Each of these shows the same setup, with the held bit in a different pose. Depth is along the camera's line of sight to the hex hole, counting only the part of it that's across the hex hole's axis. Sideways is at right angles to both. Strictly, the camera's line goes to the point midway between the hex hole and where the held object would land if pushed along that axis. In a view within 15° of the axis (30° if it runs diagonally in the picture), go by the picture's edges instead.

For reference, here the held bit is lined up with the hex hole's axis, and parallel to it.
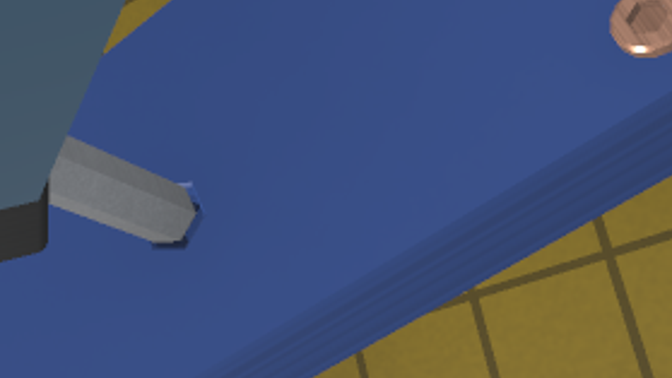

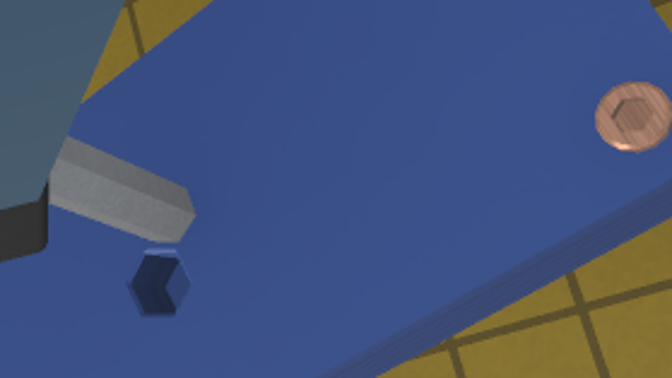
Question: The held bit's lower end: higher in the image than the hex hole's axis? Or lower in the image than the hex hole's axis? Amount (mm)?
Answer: 6.8 mm higher

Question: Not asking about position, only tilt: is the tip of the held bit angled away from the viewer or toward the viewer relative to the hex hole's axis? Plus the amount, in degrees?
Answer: 6.1° toward

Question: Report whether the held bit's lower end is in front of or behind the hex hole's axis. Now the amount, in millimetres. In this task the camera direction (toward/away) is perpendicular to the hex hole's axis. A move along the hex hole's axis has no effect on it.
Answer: 0.6 mm in front
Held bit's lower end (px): [171, 215]
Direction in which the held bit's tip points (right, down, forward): [0.64, 0.20, 0.74]

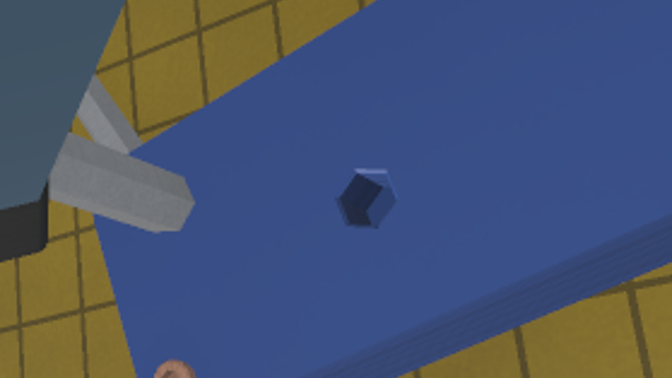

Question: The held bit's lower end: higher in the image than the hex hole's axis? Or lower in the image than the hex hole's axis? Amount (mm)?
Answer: 9.1 mm lower

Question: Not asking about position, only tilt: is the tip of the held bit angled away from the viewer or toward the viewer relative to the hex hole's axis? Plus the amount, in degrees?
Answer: 0.8° away

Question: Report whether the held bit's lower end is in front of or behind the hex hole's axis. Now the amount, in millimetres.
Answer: 4.9 mm behind
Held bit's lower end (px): [170, 205]
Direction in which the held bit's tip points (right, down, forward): [0.64, 0.17, 0.75]

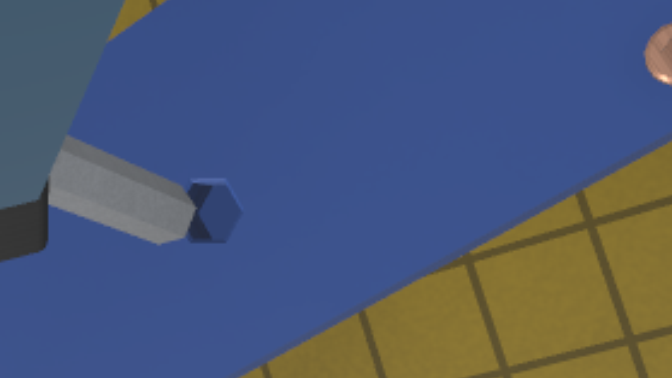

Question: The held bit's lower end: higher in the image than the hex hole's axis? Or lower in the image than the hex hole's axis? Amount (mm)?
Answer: 0.9 mm lower

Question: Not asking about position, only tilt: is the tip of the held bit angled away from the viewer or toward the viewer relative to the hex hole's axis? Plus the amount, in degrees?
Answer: 16.8° toward

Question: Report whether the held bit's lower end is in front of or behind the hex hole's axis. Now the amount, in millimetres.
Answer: 1.5 mm behind
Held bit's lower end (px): [171, 215]
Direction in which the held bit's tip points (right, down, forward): [0.64, 0.20, 0.74]

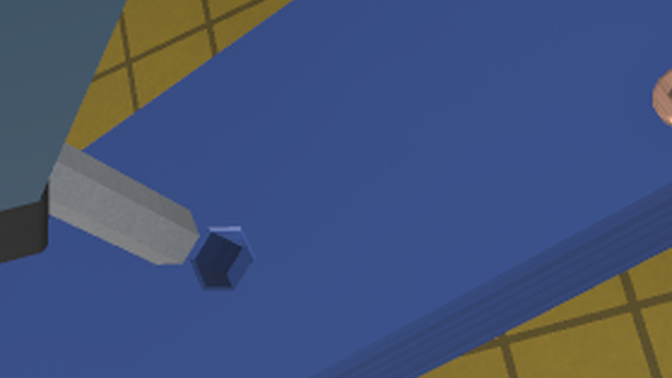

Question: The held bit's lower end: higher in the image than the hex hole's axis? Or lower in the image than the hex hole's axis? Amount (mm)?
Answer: 0.2 mm lower

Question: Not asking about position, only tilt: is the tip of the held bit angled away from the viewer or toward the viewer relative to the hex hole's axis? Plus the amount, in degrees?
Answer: 4.9° toward

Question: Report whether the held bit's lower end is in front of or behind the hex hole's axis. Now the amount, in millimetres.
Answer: 0.2 mm behind
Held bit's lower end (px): [175, 238]
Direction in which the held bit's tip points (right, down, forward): [0.65, 0.28, 0.71]

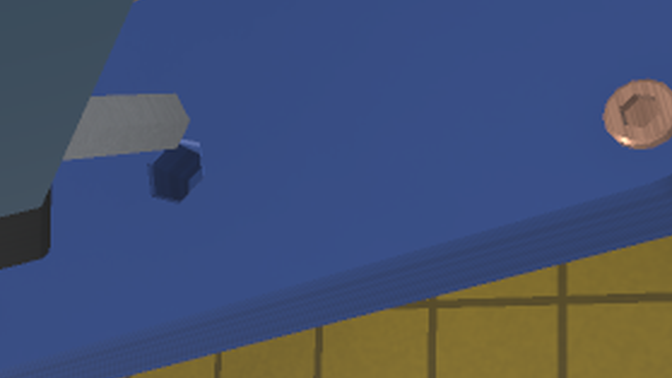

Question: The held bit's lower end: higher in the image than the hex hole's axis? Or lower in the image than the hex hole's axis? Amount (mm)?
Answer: 4.0 mm higher

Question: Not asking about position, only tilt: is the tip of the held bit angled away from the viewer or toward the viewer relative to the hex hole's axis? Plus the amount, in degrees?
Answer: 8.9° away

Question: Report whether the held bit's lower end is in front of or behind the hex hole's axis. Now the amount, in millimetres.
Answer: 1.3 mm in front
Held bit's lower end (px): [165, 120]
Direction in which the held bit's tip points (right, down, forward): [0.63, -0.13, 0.76]

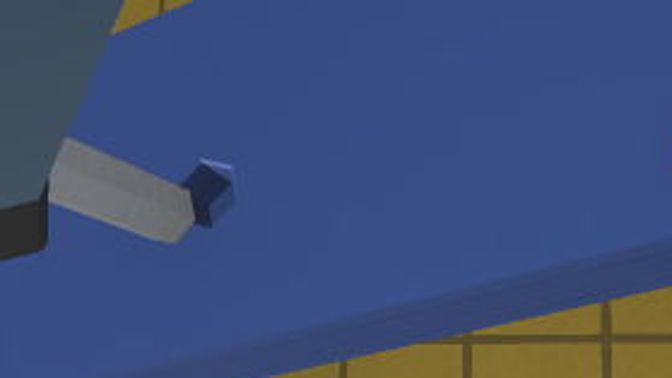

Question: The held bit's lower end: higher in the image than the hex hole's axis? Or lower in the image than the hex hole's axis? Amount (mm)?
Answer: 3.6 mm lower

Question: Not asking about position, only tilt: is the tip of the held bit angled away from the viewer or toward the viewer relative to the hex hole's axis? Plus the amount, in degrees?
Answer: 4.5° toward

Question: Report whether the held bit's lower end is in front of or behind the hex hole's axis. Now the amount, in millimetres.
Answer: 0.6 mm behind
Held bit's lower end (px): [171, 215]
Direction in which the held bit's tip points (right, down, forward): [0.64, 0.20, 0.74]

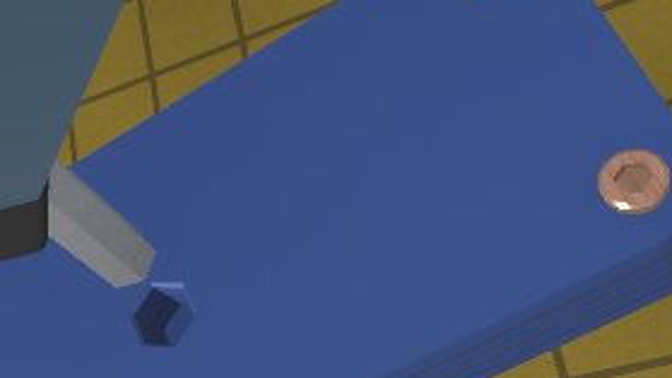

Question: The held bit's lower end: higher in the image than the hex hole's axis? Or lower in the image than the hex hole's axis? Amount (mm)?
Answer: 3.0 mm higher

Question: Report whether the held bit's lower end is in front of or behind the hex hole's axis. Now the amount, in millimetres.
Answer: 3.5 mm behind
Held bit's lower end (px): [129, 261]
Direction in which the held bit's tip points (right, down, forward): [0.48, 0.36, 0.80]
